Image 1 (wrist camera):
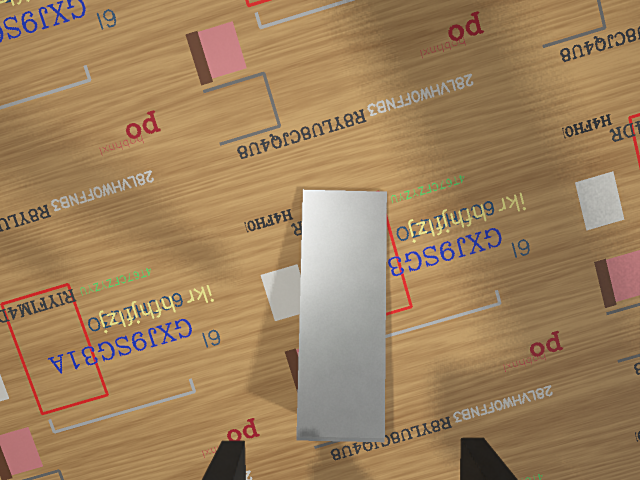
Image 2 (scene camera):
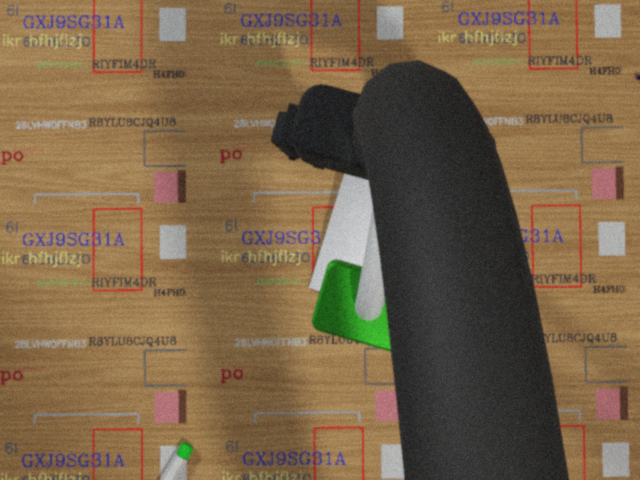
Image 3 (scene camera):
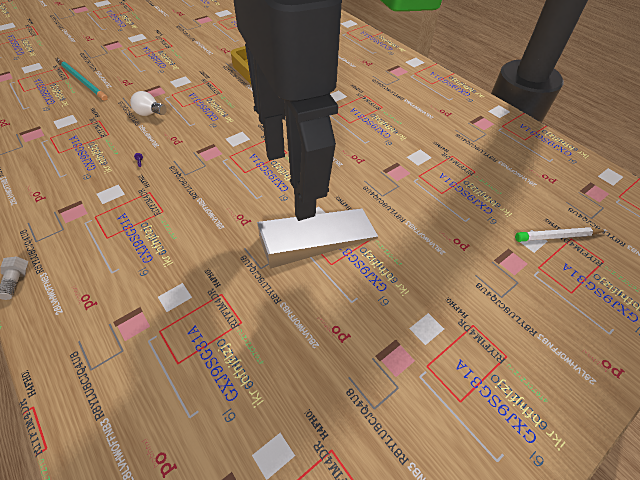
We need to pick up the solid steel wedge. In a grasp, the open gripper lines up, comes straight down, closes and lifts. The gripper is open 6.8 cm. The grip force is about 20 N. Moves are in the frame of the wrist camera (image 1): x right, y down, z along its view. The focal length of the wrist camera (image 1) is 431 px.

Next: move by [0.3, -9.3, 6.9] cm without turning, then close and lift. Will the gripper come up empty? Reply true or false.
true

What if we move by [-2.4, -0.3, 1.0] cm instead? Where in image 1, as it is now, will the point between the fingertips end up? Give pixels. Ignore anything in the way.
[280, 439]

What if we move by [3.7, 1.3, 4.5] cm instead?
[431, 438]

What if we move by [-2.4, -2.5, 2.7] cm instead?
[283, 359]

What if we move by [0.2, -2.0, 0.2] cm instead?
[358, 394]

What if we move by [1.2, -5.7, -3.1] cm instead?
[411, 296]
